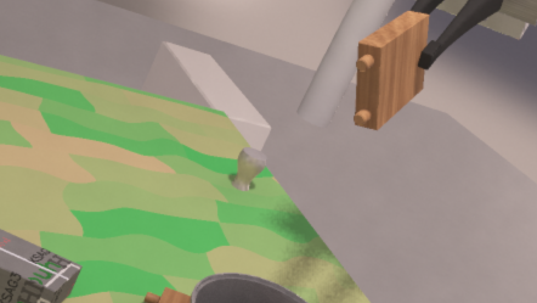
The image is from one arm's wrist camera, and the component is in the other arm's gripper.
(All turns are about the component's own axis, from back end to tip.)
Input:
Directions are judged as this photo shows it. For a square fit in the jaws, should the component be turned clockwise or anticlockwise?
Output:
clockwise

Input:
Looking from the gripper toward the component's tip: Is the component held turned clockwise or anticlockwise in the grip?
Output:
clockwise

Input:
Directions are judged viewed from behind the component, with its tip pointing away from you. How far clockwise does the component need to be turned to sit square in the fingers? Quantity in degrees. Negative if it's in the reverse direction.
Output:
-12
